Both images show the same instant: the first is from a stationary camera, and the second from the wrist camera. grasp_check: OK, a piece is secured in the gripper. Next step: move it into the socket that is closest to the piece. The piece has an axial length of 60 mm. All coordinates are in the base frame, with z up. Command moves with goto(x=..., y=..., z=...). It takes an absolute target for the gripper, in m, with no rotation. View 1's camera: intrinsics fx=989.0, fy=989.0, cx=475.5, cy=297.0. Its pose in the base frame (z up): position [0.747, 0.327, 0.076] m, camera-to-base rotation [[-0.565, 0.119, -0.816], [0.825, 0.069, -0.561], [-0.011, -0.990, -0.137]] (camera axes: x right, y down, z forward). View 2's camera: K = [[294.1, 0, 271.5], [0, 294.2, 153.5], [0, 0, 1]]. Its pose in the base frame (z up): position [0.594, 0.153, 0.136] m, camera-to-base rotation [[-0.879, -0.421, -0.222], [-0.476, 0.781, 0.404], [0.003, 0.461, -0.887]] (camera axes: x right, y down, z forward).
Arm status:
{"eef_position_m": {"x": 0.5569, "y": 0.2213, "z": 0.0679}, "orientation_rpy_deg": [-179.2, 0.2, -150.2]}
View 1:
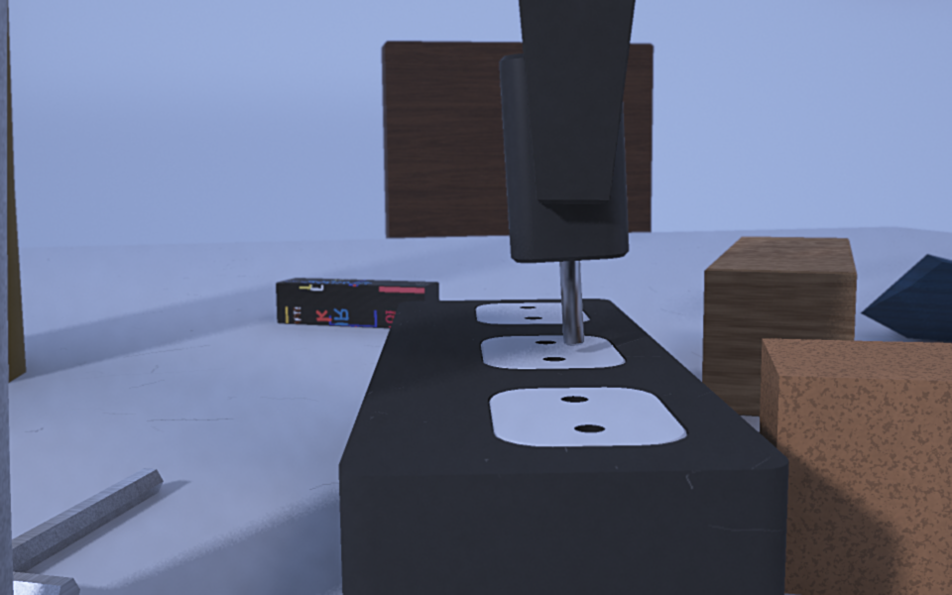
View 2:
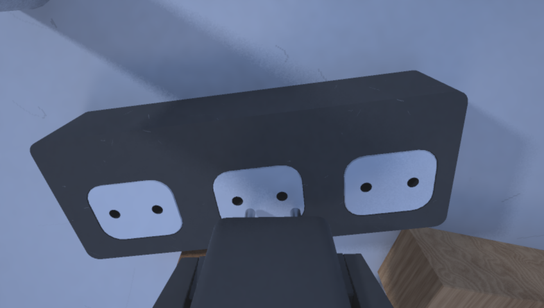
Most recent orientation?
[-179.2, 0.2, -150.2]
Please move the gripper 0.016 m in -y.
goto(x=0.5569, y=0.2053, z=0.0679)
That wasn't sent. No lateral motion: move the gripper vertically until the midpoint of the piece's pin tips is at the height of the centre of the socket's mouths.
goto(x=0.5569, y=0.2213, z=0.0656)
